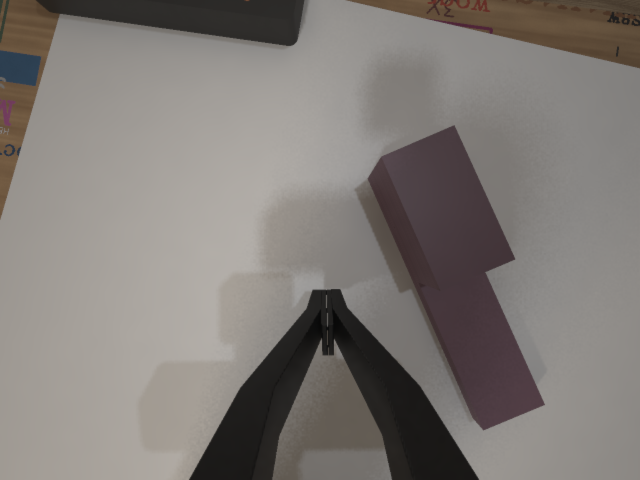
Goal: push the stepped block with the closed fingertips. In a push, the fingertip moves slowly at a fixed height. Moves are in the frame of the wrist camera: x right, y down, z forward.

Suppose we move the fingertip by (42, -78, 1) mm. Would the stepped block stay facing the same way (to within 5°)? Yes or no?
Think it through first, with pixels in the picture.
The push goes from (326, 302) to (401, 163).
In the picture, it goes mostly up.
The center of mass is at (442, 248). Projected to the push's height, it's at (449, 248).
The push's line passes left of the center of mass.
Pushing up, left of the center of mass, turns it clockwise.
Answer: No

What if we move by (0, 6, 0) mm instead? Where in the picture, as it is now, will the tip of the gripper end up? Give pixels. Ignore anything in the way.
(326, 312)
